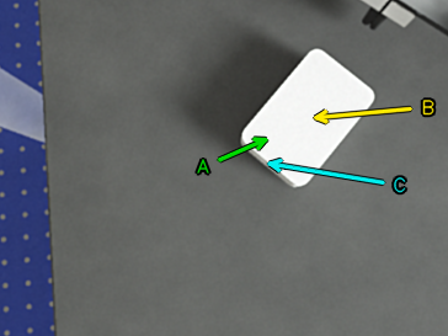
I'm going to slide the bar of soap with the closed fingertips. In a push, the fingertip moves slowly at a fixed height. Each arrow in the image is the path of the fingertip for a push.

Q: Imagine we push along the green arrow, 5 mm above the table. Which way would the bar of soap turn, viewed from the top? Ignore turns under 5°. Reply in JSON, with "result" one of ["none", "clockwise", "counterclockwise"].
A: {"result": "none"}
